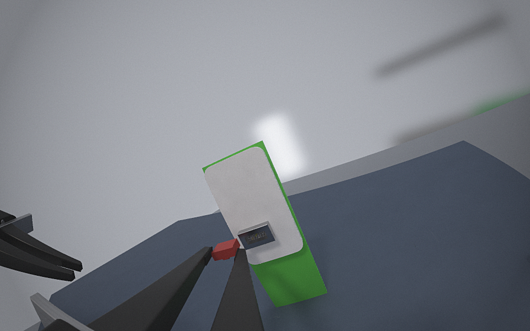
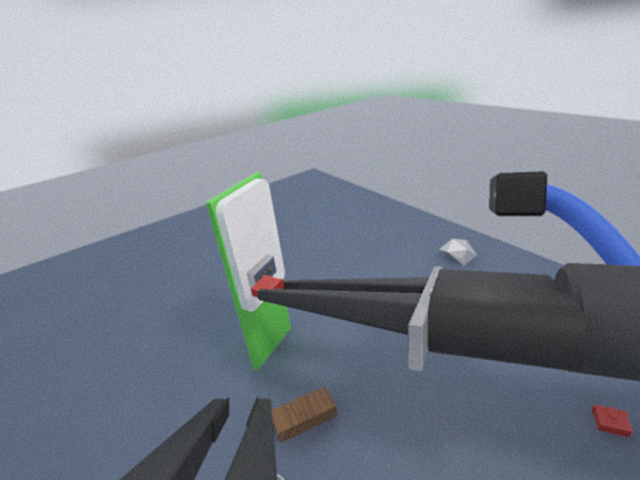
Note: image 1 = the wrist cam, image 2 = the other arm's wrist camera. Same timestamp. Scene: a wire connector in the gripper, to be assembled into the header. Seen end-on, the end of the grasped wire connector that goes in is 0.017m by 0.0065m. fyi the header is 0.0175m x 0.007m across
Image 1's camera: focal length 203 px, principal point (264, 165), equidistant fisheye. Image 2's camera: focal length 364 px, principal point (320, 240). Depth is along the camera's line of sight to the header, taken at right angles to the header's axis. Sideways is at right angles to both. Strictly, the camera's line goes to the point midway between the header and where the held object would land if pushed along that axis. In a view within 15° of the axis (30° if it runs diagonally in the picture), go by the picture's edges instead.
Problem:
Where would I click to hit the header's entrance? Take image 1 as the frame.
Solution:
(256, 238)
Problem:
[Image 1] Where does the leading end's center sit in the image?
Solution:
(229, 244)
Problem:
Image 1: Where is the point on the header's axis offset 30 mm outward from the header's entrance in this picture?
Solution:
(249, 258)
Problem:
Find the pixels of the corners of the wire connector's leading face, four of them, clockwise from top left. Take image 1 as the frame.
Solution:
(217, 243), (236, 237), (240, 245), (221, 250)
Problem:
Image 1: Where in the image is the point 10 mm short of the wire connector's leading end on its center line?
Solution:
(225, 251)
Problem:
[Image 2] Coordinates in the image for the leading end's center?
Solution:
(258, 285)
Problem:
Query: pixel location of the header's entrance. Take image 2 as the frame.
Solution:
(266, 273)
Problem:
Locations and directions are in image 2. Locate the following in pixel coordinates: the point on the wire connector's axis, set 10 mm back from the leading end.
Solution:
(269, 288)
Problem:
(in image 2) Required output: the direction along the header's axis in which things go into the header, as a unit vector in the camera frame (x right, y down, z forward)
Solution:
[-0.88, -0.16, 0.45]
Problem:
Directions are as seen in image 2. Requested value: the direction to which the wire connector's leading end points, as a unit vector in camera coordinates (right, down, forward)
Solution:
[-0.87, -0.18, 0.45]
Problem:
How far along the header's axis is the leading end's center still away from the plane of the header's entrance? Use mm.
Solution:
8.0 mm
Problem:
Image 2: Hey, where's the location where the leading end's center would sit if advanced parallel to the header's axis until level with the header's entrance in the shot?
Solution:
(249, 282)
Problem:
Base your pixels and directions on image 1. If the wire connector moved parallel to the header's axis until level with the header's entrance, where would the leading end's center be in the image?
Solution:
(231, 239)
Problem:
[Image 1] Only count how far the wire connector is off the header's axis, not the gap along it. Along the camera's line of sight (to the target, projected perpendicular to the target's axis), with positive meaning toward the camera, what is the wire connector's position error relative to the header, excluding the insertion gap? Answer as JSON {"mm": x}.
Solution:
{"mm": -10.4}
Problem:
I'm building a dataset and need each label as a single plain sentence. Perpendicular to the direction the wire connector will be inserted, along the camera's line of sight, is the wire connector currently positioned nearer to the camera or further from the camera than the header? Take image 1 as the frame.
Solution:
It is positioned further from the camera.
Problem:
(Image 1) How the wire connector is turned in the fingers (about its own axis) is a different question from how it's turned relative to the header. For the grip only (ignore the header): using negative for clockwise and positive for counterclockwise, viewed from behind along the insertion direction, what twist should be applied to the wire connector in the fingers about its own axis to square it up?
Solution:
-23°
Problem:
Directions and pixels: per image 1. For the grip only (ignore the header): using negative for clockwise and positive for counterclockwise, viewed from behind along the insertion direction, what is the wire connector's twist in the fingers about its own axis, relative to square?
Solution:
23°
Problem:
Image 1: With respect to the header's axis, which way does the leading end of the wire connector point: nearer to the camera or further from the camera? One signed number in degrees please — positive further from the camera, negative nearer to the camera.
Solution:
-1
